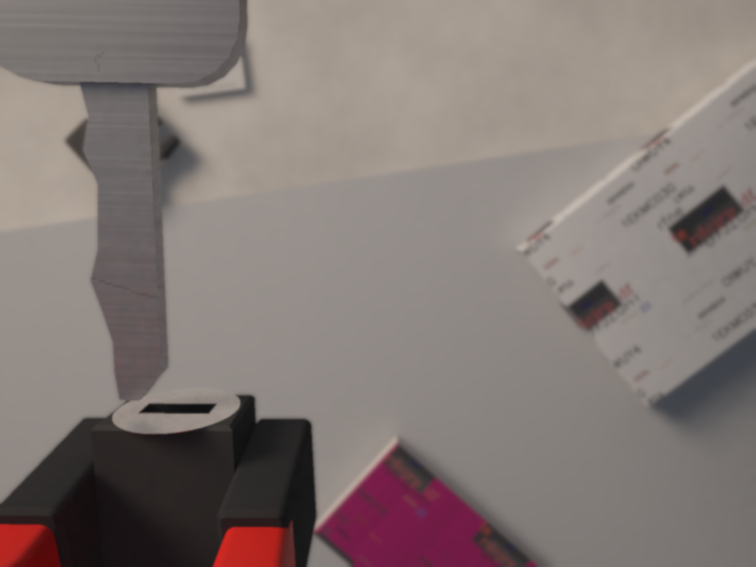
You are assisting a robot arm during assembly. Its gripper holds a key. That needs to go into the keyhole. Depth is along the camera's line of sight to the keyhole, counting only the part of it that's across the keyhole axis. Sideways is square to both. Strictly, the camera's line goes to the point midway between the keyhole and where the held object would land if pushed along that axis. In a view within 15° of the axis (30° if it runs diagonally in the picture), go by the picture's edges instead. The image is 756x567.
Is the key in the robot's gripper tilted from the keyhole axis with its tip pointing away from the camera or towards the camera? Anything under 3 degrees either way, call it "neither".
neither

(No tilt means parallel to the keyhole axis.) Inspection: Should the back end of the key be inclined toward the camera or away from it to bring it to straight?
The back end should be inclined 2° away from the camera.

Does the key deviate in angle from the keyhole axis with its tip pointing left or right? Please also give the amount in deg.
left, 1 degree

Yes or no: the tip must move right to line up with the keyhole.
yes

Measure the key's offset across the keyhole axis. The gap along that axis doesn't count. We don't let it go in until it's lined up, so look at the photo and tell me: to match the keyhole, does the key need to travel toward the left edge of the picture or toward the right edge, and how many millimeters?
Toward the right edge, 4.2 mm

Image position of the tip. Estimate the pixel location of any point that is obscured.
x=133, y=396

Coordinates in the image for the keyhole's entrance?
x=178, y=408

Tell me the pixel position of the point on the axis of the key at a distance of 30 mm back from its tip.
x=117, y=94

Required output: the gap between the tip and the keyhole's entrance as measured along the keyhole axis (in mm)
1.7 mm

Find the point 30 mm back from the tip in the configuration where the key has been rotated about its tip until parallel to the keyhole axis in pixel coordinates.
x=108, y=95

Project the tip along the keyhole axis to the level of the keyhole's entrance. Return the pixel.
x=135, y=412
